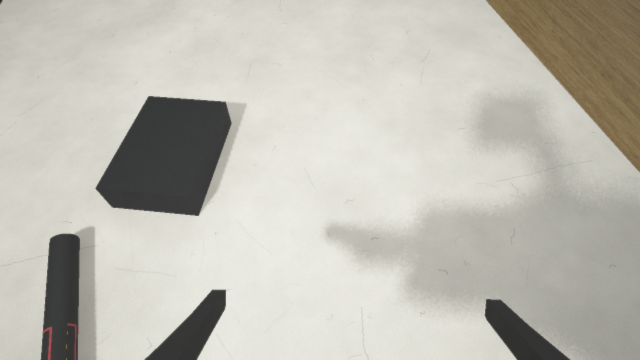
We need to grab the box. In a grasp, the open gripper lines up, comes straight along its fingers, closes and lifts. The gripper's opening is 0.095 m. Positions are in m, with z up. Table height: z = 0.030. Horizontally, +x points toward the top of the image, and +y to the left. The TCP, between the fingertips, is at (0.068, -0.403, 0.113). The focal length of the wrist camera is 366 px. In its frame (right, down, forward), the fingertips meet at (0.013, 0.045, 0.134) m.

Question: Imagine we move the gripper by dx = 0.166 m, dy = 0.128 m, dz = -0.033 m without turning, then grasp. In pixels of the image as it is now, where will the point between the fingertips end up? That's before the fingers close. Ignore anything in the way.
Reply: (157, 81)

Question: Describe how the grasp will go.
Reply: The fingers miss it, and close on air.

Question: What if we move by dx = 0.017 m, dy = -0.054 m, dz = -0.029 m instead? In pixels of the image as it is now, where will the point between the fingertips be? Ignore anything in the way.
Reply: (464, 284)

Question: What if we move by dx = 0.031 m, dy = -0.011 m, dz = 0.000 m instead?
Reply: (375, 227)

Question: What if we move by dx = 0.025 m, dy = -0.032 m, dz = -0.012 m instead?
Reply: (422, 252)

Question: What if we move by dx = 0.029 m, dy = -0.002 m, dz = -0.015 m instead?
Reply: (353, 248)

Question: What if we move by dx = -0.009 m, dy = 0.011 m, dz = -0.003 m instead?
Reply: (324, 330)

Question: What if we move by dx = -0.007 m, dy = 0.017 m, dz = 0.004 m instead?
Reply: (308, 318)

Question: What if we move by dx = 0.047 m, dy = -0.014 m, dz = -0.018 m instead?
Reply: (375, 216)

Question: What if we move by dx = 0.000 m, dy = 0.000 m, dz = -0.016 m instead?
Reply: (351, 315)
